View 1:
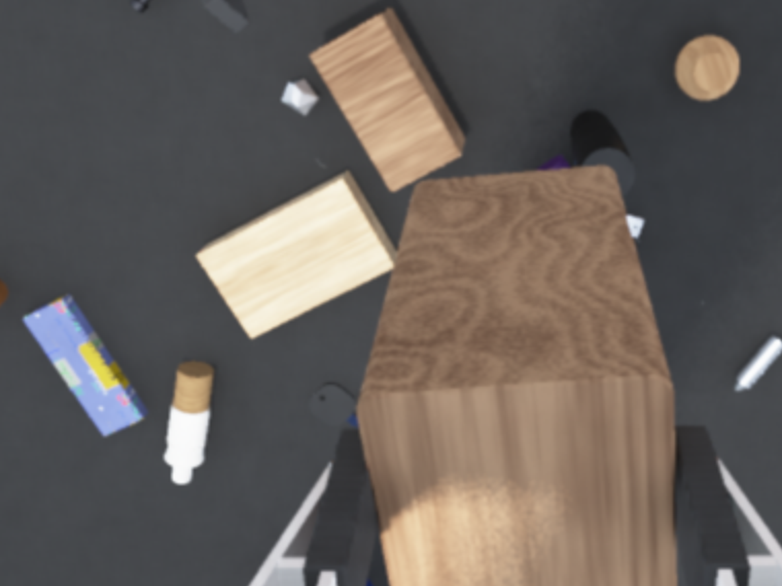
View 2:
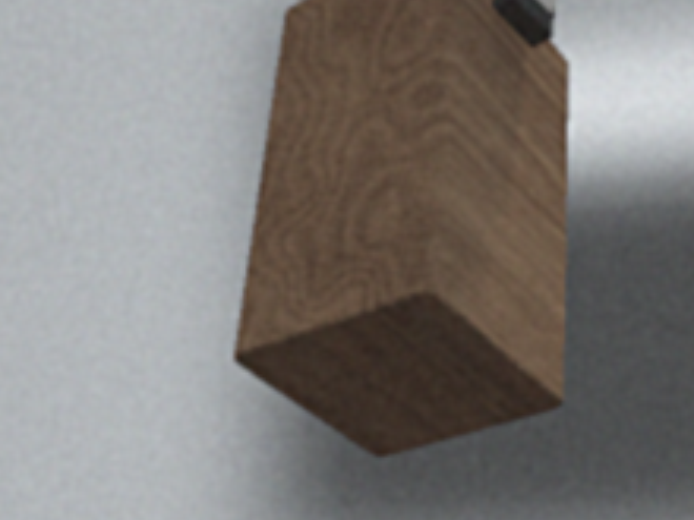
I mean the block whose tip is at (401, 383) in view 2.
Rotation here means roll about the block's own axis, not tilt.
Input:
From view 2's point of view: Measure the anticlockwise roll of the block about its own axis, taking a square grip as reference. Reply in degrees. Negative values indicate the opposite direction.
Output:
-4
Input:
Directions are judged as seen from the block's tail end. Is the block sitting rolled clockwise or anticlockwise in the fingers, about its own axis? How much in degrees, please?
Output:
4° anticlockwise
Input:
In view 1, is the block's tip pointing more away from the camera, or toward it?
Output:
away
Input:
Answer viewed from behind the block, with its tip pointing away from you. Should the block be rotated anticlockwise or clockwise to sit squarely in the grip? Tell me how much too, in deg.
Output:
4° clockwise
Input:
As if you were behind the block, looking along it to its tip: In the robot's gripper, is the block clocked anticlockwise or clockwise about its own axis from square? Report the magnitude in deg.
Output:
4° anticlockwise
